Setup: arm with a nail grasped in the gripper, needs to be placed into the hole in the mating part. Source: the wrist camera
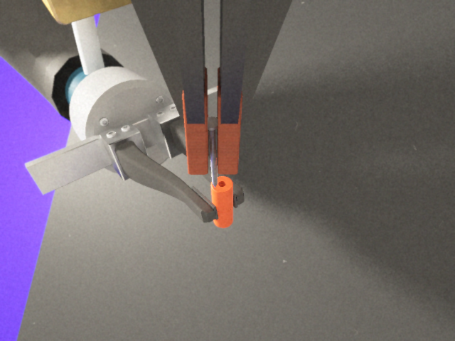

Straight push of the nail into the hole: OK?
Not yet. Tilt the nail's tail end 5 degrees away from the camera, pivoting on its tip. Move the nail 2.5 mm right and 3.1 mm away from the camera. Then guide it straight in.
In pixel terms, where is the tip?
(215, 187)
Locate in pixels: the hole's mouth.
(222, 184)
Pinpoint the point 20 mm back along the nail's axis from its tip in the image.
(213, 151)
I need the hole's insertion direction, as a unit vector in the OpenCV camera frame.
[0.01, 0.67, 0.75]
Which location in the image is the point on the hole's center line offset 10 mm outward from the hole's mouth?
(221, 165)
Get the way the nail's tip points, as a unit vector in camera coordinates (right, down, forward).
[0.00, 0.60, 0.80]
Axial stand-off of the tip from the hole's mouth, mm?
2.1 mm
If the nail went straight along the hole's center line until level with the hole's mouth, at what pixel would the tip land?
(215, 191)
